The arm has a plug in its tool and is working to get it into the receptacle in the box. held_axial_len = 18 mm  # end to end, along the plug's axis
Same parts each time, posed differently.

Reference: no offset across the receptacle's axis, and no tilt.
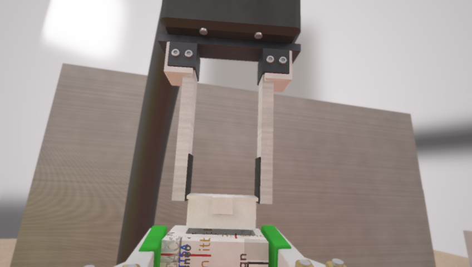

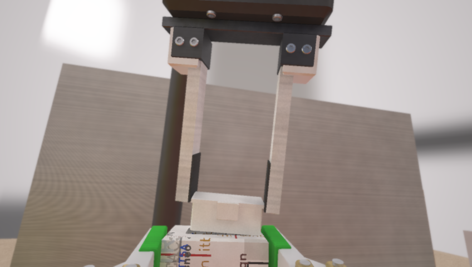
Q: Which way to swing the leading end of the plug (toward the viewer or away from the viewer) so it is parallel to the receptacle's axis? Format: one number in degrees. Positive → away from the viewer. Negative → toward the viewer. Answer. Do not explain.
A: -11
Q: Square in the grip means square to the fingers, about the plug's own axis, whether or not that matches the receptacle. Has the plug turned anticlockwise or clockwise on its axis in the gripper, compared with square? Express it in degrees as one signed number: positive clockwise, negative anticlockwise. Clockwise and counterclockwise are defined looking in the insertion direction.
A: -8
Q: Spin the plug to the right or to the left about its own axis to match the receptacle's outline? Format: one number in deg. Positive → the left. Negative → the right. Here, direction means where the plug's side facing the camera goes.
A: -1
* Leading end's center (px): (225, 227)
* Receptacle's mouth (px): (220, 231)
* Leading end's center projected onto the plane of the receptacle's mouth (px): (225, 232)
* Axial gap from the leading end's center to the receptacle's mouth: 2.4 mm

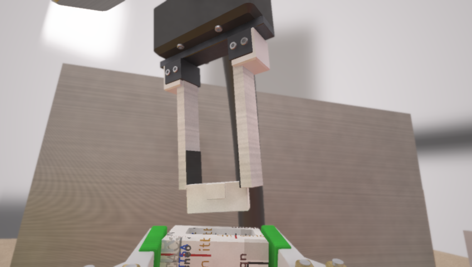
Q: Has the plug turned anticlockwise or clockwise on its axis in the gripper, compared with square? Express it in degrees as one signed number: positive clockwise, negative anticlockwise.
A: -24
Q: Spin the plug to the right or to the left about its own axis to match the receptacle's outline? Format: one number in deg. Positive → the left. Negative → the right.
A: -11
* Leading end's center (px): (219, 210)
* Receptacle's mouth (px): (220, 231)
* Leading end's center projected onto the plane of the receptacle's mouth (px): (218, 226)
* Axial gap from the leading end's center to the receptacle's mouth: 9.9 mm

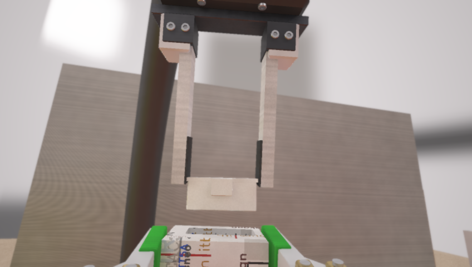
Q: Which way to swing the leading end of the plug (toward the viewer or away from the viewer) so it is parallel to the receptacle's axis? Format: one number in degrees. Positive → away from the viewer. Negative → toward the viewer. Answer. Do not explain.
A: 0
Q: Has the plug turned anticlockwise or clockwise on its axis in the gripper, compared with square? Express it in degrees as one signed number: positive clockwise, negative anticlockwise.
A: 4
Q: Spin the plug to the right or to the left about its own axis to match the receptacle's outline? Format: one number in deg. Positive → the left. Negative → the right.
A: -4
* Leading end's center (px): (221, 208)
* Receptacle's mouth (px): (220, 231)
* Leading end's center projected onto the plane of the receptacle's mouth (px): (220, 232)
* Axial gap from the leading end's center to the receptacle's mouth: 13.3 mm

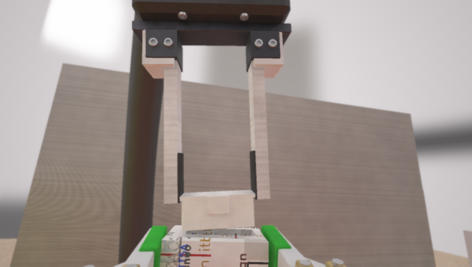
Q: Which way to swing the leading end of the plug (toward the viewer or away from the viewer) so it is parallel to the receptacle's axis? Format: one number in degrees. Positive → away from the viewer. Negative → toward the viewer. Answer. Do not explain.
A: -4
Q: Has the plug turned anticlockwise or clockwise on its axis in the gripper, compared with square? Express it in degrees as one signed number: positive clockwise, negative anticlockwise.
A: 0
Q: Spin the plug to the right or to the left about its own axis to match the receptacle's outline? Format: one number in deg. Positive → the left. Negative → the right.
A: 1
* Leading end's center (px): (218, 225)
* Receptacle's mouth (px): (220, 231)
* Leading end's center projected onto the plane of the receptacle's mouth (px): (218, 234)
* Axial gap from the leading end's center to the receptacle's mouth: 4.7 mm

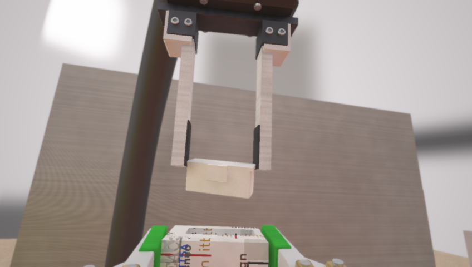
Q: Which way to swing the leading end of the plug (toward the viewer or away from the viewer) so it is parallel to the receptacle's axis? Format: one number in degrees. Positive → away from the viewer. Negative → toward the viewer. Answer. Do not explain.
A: -12
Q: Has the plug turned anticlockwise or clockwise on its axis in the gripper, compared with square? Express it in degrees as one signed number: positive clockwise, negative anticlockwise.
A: 18
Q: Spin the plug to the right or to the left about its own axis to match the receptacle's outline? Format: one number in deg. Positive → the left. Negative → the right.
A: -16
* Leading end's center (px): (219, 191)
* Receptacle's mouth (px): (220, 231)
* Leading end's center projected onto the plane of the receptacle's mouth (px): (217, 230)
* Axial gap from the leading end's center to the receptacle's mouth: 22.7 mm

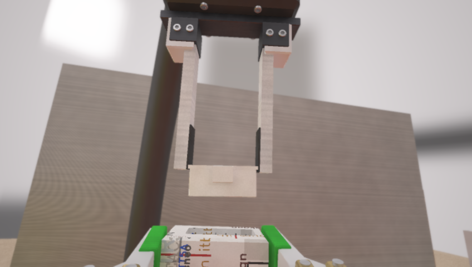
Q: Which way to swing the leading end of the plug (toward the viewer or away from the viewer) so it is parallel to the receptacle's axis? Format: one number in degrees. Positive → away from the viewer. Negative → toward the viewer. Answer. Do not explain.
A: -2
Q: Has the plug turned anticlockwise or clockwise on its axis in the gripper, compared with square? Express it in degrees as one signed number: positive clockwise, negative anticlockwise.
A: 0
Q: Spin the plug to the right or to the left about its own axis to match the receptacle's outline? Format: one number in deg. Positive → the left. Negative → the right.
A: -2
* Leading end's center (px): (222, 195)
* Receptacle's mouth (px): (220, 231)
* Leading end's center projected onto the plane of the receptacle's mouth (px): (220, 231)
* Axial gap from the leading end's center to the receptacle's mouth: 20.6 mm

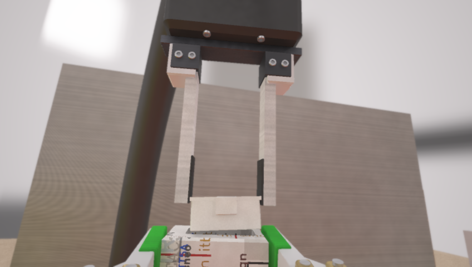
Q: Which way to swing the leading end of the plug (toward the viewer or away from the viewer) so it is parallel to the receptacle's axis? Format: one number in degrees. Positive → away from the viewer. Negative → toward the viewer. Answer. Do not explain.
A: 9
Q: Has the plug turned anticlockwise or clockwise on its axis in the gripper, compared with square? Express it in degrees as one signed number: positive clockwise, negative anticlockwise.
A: 0
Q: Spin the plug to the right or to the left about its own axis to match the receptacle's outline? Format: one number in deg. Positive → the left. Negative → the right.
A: 2
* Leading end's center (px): (225, 229)
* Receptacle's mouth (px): (220, 231)
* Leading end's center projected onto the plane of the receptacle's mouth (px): (225, 233)
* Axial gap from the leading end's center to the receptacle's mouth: 2.1 mm
